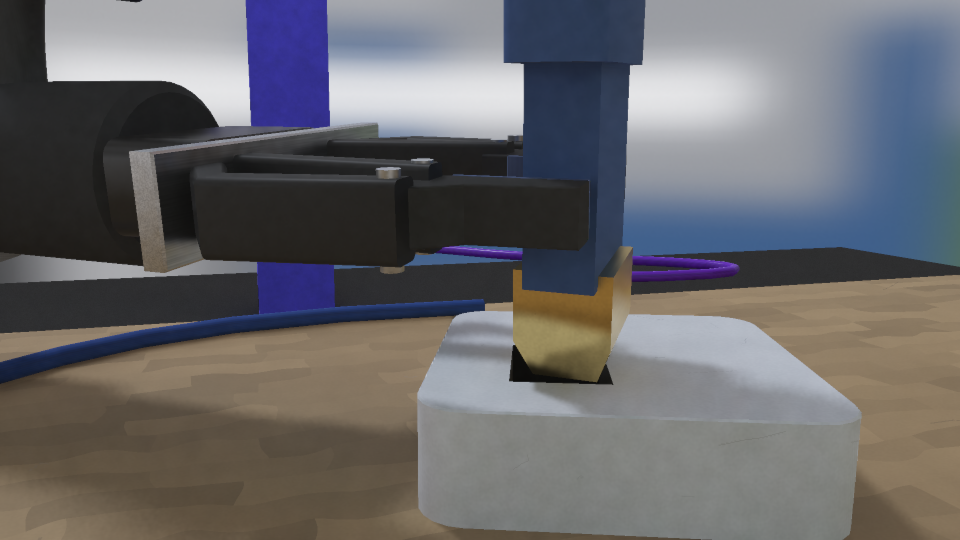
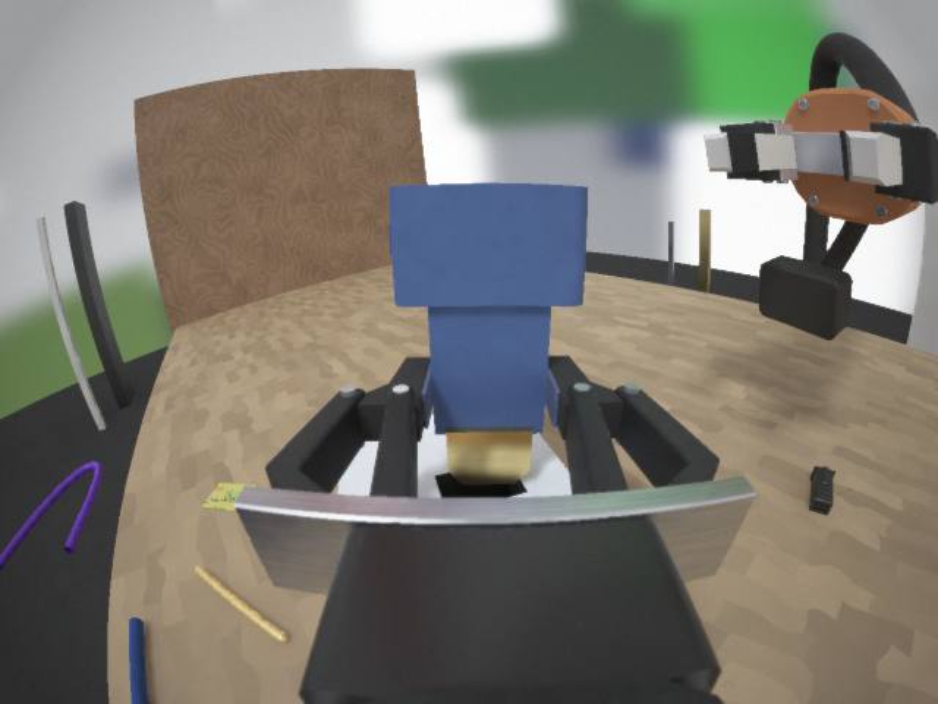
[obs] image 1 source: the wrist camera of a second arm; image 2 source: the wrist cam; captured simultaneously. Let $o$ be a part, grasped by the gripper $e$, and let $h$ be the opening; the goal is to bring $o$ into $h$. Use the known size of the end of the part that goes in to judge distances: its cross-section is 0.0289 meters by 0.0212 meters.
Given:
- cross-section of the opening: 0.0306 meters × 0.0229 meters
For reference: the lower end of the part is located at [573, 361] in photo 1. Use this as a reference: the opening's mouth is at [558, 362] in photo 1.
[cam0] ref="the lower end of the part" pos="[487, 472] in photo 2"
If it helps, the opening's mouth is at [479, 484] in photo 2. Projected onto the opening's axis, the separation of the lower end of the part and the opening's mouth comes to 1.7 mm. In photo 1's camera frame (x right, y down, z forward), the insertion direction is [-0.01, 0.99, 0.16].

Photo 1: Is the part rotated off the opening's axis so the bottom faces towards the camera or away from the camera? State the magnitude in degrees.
Away, 5°
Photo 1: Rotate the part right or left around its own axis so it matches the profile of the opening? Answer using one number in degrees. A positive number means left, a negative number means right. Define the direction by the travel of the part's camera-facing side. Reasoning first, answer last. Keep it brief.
Across its bottom, its midline runs from [543, 358] to [604, 365]
Matched to the opening, that would run from [542, 361] to [605, 362]
So it's rolled about 15° left
So: -15
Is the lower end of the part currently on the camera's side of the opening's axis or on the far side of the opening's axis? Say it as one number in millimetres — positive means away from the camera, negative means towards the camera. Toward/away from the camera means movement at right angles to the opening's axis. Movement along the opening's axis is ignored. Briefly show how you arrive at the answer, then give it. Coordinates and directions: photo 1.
Photo 1: bottom at [573, 361], opening at [558, 362]
Photo 2: bottom at [487, 472], opening at [479, 484]
Let g be the gap along the axis, d the offset away from photo 1's camera, and s the offset to the right in photo 1
s ≈ 3.6 mm
In photo 1 it looks 0.4 mm out along the axis: 0.96 g + 0.29 d = 0.4
In photo 2 it looks 3.8 mm across the axis (right is positive): -0.99 d - 0.14 s = 3.8
Solving: g = 1.7 mm, d = -4.3 mm
So: -4.3
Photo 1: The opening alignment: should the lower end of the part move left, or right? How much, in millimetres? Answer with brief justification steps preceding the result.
Bottom at [573, 361], opening at [558, 362]
Gap along the axis ≈ 1.7 mm
Pushed straight in, it lands at [573, 369]
Its miss has a component of 15.2 px right
Scale that way ≈ 4.24 px/mm
Offset = 15.2 / 4.24 = 3.6 mm
So: Left, 3.6 mm
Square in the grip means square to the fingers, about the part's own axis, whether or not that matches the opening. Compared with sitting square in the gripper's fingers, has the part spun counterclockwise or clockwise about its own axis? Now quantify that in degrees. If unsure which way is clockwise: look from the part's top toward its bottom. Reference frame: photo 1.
0°
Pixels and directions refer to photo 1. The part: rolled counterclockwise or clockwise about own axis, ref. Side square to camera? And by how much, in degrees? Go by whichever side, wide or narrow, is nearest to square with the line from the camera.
Clockwise, 12°
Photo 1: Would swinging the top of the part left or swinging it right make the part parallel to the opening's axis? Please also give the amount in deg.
0°
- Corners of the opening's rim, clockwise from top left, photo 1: [512, 344], [600, 347], [613, 384], [508, 381]
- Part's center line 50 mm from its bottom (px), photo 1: [579, 146]
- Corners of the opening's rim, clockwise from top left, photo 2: [434, 475], [507, 457], [527, 492], [446, 513]
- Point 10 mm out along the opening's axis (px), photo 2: [476, 463]
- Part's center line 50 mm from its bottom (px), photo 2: [488, 350]
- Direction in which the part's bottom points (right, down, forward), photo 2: [0.01, 0.92, 0.39]
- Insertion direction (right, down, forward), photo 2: [0.10, 0.91, 0.40]
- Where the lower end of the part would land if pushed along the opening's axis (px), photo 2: [488, 475]
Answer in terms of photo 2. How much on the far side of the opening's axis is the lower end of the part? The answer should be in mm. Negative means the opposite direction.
4.2
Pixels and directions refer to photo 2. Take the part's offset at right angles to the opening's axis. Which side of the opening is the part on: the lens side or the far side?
the far side
